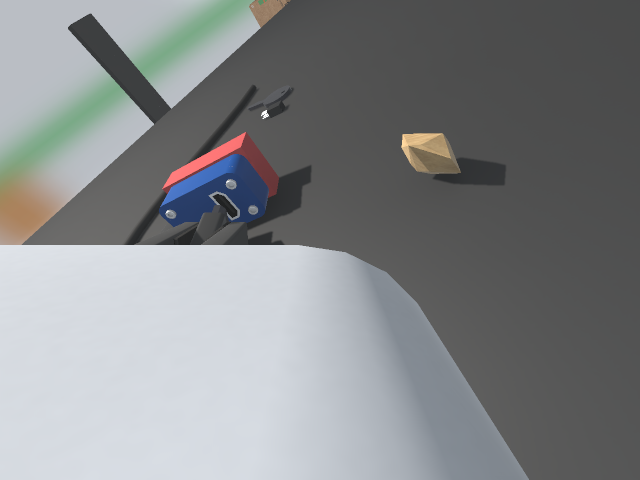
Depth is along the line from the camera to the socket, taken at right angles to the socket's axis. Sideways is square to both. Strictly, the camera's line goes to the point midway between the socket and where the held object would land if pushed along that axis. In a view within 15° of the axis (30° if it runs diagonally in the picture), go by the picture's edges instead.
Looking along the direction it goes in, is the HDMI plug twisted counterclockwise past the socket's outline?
No.
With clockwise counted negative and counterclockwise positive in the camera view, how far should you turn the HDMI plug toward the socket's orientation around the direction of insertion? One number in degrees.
+28°
